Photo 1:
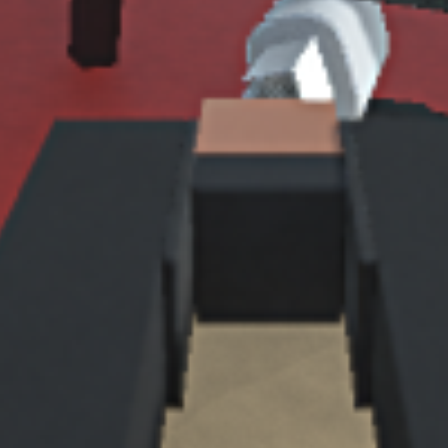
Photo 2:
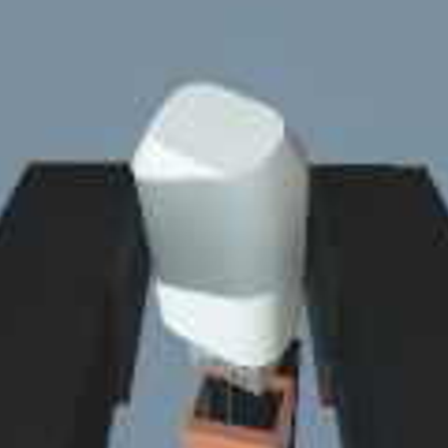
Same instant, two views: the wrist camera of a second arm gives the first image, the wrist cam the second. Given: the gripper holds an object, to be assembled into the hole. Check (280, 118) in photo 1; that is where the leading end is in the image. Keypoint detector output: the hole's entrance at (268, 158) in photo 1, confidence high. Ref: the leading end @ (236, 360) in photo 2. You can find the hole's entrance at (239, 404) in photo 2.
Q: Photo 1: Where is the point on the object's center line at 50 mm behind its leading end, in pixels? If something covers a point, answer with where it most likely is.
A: (342, 16)
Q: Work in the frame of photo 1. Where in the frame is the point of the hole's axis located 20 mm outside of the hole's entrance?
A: (268, 98)
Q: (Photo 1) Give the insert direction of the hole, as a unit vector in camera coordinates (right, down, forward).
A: [0.00, 0.37, -0.93]
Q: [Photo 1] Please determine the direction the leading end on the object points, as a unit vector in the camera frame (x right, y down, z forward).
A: [-0.21, 0.35, -0.91]
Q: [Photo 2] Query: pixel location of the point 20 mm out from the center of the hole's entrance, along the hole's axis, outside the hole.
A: (239, 319)
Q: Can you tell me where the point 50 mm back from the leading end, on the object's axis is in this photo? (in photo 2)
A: (218, 145)
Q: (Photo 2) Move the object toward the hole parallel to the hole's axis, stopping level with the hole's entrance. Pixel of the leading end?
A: (236, 411)
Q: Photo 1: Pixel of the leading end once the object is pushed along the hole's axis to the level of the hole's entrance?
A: (281, 157)
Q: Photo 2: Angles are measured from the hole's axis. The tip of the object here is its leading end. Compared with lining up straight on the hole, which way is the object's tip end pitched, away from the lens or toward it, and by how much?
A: Away from the lens, 12°
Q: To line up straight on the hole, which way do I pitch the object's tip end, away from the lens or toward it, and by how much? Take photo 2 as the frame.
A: Toward the lens, 12°
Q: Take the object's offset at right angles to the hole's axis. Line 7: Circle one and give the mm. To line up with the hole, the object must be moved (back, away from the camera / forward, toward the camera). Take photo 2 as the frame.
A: Back, away from the camera, 1.4 mm
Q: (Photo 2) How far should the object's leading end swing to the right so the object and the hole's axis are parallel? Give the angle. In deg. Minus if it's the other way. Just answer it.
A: -2
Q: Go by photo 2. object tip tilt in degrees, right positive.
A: 2
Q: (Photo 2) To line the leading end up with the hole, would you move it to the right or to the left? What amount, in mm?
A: right, 0.5 mm
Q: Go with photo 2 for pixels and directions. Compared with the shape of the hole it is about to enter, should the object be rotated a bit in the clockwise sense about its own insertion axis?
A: No
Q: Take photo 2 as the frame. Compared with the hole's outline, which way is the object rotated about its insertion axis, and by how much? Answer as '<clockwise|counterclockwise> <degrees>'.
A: clockwise 17
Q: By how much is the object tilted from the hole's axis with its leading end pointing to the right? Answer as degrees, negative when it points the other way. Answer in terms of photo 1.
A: -12
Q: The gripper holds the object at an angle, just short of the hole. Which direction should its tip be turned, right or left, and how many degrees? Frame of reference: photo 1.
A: Right, 12 degrees
